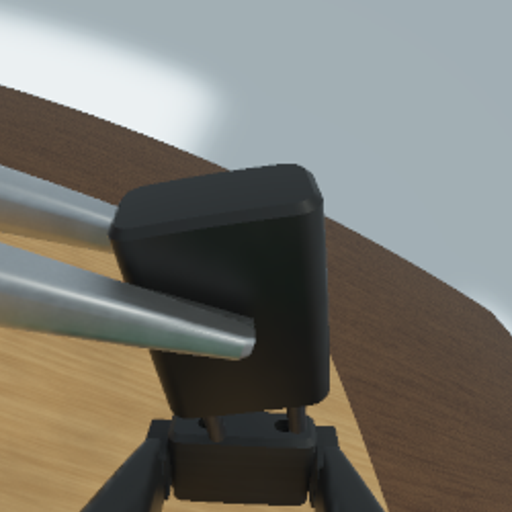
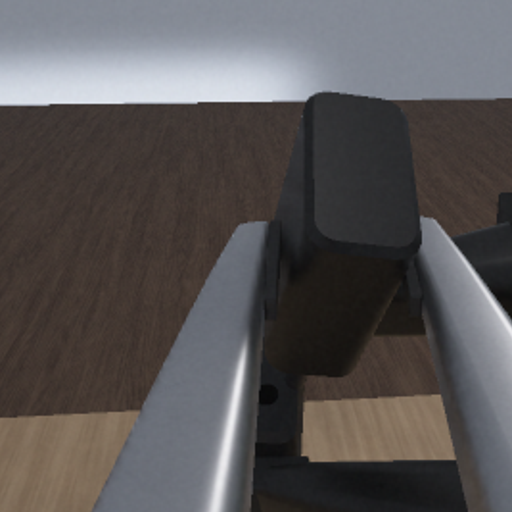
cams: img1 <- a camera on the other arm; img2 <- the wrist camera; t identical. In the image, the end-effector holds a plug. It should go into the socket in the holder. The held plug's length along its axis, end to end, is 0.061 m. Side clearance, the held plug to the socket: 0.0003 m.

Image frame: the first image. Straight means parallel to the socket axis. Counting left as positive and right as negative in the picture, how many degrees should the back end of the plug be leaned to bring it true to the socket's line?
-8°
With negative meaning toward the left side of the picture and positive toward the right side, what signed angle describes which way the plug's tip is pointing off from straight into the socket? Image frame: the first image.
+8°
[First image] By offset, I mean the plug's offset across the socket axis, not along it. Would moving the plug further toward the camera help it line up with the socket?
No
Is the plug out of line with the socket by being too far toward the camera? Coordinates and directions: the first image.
Yes
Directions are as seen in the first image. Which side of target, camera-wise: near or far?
Near.
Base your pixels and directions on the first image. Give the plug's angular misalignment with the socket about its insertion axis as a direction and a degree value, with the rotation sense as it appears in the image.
anticlockwise 3 deg
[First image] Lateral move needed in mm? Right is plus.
-2.9 mm
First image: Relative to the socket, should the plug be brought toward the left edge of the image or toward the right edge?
It should be brought toward the left edge.
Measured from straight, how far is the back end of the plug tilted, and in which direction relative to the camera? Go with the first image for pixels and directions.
13°, toward the camera
